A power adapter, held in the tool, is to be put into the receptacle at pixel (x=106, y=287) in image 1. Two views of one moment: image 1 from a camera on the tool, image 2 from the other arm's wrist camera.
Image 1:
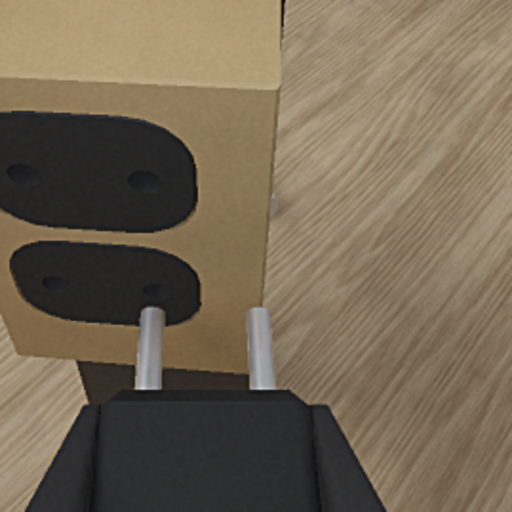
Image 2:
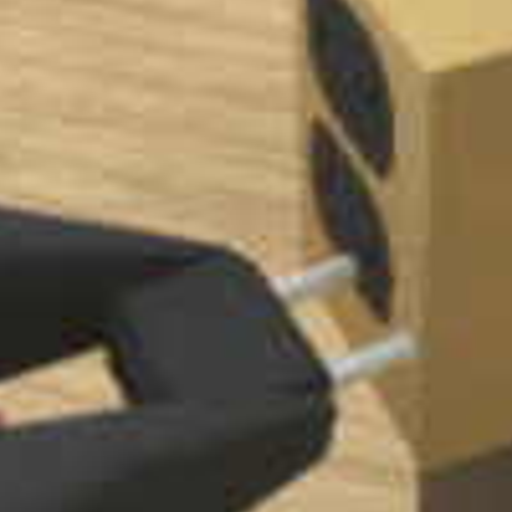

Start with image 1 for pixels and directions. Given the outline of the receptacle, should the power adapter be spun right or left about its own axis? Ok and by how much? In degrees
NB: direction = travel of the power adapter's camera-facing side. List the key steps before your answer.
Across its tip, its midline runs from [141, 310] to [269, 310]
Matched to the receptacle, that would run from [141, 311] to [269, 310]
So it's rolled about 1° right
Final answer: Left, 1°

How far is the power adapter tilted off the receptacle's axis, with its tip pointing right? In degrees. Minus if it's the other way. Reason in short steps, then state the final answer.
Tip at [205, 310]
30 mm back along its center line: [205, 506]
If it were straight, that would be at [188, 505]
The difference has a component of 17.4 px right
At about 6.86 px/mm, that's 17.4 / 6.86 = 2.5 mm
Its tail end leans asin(2.5 / 30) = 5° that way, so its tip points left
Final answer: -5

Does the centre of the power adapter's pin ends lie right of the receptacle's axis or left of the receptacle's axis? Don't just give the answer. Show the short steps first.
Tip at [205, 310], receptacle at [106, 287]
Gap along the axis ≈ 2.3 mm
Pushed straight in, it lands at [206, 298]
Its miss has a component of 100.7 px right
Scale that way ≈ 5.43 px/mm
Offset = 100.7 / 5.43 = 18.5 mm
Final answer: Right

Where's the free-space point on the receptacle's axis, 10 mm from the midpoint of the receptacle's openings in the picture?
[94, 340]

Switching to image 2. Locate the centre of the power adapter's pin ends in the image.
[382, 304]

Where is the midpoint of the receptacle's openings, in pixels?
[349, 220]

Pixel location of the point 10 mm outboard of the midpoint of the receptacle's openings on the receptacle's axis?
[293, 237]

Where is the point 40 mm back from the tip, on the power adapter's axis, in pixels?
[151, 396]

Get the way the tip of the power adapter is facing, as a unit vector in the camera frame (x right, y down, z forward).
[0.89, -0.25, 0.38]

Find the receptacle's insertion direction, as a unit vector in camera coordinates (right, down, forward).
[0.92, -0.21, 0.32]

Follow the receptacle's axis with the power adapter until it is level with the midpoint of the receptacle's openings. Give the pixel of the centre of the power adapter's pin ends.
[395, 300]
